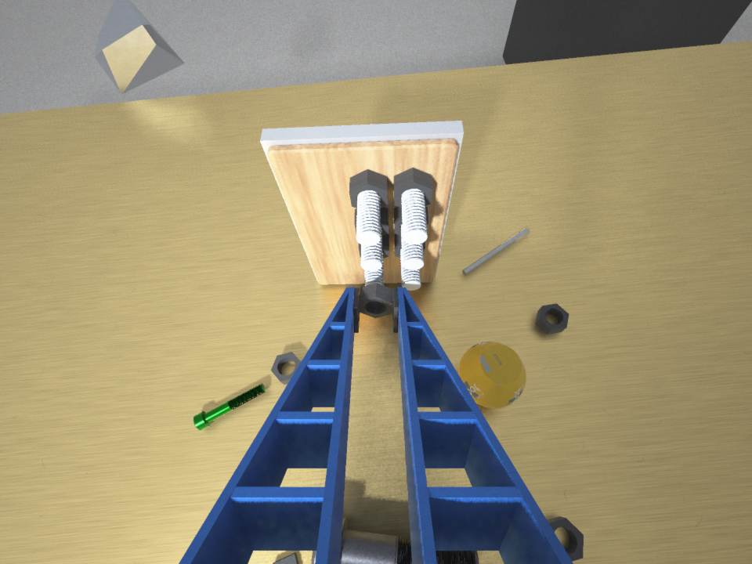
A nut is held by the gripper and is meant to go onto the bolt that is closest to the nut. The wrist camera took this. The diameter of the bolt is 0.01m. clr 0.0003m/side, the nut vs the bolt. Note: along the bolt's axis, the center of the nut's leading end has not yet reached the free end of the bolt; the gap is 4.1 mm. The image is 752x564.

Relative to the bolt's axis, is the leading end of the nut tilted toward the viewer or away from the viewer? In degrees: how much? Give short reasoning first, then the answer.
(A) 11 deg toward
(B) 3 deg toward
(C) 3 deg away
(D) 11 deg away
If it were straight, the nut would be seen about 64° from end-on
It's seen about 53° from end-on
Its rear end leans 64 - 53 = 11° toward the viewer, so its leading end points away from the viewer
Final answer: D
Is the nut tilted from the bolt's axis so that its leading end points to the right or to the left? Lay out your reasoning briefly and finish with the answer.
Leading end at (376, 293)
10 mm back along its center line: (375, 310)
If it were straight, that would be at (376, 312)
The difference has a component of 1.3 px to the left
At about 2.07 px/mm, that's 1.3 / 2.07 = 0.6 mm
Its rear end leans asin(0.6 / 10) = 3° that way, so its leading end points to the right
Final answer: Right
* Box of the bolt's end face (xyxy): [364, 282, 383, 291]
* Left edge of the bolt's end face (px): (364, 287)
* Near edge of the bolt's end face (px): (374, 282)
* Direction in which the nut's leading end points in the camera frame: [0.06, -0.78, 0.62]
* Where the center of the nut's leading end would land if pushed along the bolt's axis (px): (376, 286)
